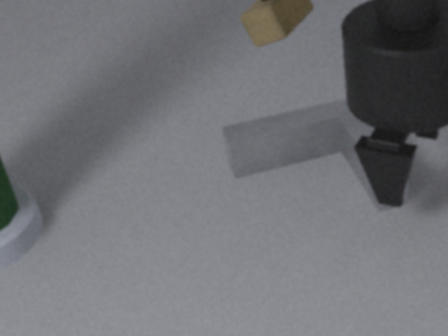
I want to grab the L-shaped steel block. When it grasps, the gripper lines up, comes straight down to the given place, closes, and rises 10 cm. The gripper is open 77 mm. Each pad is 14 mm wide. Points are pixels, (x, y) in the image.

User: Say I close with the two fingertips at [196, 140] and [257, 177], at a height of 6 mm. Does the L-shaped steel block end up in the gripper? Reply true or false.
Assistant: false
